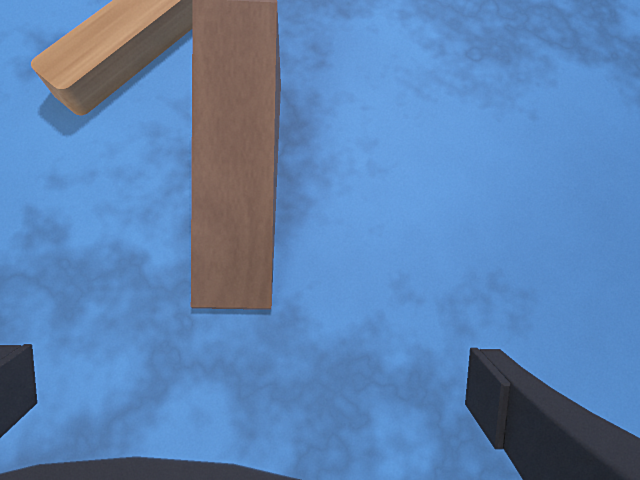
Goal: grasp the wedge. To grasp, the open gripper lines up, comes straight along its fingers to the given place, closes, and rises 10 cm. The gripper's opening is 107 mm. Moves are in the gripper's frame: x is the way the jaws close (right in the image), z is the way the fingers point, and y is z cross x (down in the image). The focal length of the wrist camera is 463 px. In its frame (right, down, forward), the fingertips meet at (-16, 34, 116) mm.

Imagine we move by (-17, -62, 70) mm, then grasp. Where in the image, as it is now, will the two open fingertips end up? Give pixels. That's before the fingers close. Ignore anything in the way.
(81, 129) and (371, 137)

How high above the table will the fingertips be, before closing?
26 mm

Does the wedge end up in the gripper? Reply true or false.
true

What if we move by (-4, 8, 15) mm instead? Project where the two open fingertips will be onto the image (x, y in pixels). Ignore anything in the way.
(54, 376) and (433, 378)

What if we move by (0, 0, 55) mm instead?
(121, 303) and (414, 307)

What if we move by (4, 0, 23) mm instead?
(95, 337) and (454, 340)
